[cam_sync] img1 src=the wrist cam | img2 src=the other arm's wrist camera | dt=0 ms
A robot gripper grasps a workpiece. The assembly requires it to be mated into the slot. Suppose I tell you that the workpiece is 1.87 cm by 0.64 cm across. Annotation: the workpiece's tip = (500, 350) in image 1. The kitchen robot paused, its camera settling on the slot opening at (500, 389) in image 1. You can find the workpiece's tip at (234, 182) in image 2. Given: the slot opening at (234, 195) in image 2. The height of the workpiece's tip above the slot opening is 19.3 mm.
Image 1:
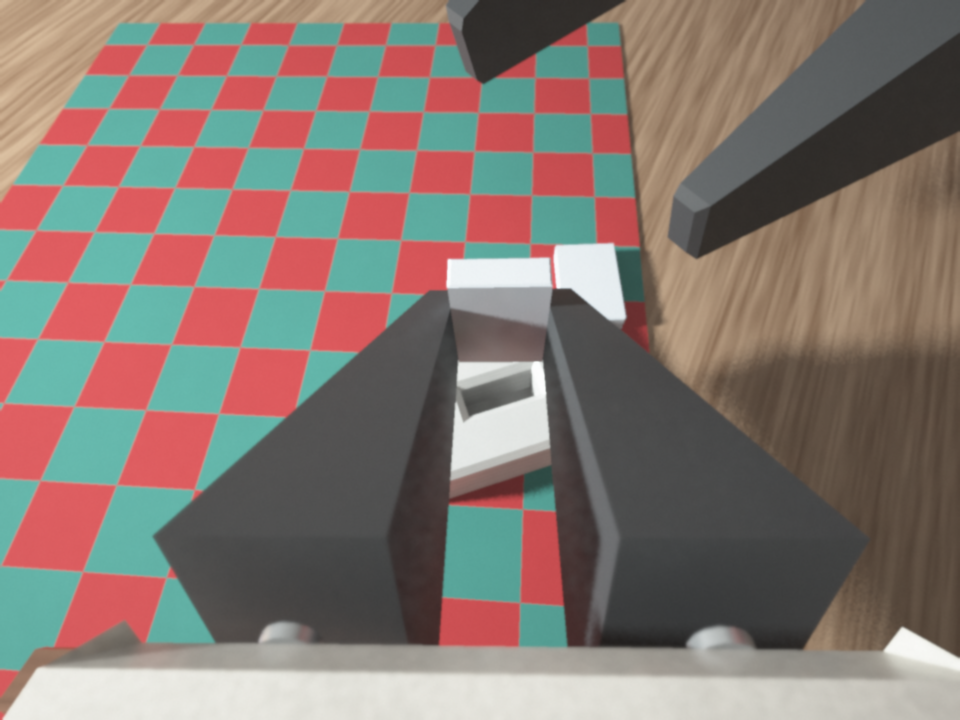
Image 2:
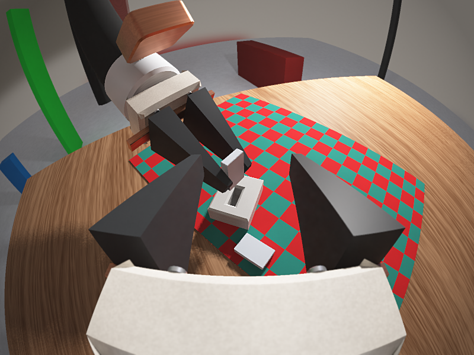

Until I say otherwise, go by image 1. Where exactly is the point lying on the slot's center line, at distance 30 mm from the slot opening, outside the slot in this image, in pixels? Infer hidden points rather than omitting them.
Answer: (500, 328)
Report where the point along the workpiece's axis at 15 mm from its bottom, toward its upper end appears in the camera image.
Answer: (500, 315)
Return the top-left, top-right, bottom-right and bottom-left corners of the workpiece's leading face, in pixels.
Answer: (459, 339), (540, 338), (541, 362), (459, 363)
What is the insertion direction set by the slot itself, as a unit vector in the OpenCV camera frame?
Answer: [0.04, 0.47, 0.88]
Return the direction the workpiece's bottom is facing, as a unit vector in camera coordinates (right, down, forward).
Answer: [0.04, 0.47, 0.88]
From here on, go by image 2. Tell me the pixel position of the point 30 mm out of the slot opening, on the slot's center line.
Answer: (233, 173)
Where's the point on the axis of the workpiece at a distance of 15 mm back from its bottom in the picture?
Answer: (233, 170)
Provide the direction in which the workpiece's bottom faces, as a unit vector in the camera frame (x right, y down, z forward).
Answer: [0.04, 0.65, 0.76]
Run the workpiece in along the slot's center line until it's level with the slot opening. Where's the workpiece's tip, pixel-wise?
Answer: (235, 195)
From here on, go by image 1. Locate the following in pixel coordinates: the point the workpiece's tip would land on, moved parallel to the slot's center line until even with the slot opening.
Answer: (500, 386)
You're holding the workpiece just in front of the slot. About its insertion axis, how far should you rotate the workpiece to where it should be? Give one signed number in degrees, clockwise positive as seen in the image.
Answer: -18°
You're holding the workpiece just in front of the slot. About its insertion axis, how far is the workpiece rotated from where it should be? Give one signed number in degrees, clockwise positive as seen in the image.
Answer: +18°
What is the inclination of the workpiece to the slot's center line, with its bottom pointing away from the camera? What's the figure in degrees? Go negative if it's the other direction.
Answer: 0
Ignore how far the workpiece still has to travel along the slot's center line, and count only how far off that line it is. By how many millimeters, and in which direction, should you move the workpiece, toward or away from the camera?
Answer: 1 mm toward the camera
